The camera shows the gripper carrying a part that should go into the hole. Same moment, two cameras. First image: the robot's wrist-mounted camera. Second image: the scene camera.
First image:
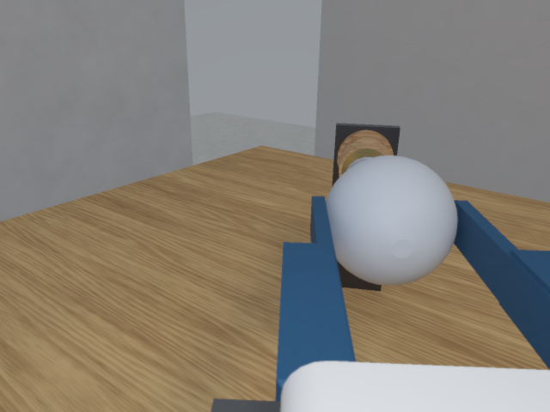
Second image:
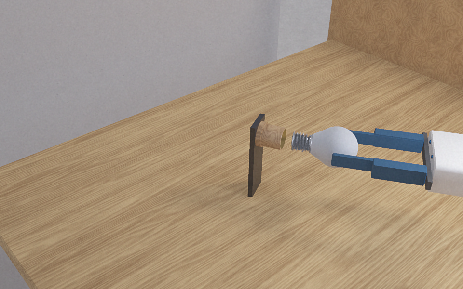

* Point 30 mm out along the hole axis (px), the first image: (366, 189)
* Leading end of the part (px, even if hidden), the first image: (366, 178)
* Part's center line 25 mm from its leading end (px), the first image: (374, 194)

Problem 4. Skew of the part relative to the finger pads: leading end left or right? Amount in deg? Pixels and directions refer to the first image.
0.0°
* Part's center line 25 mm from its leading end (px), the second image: (311, 143)
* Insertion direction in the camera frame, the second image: [-0.93, -0.22, 0.30]
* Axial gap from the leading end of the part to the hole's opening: 12.2 mm
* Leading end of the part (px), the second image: (292, 140)
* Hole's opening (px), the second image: (283, 139)

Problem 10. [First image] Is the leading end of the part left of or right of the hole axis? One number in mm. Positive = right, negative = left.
0.3
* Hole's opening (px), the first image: (365, 172)
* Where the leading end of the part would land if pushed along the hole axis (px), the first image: (366, 172)

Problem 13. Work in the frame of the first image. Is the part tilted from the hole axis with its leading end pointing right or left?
Left
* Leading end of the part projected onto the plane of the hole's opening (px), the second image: (283, 138)
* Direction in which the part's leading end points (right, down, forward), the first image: [0.04, -0.36, 0.93]

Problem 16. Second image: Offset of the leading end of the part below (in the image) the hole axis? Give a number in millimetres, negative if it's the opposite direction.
-0.1
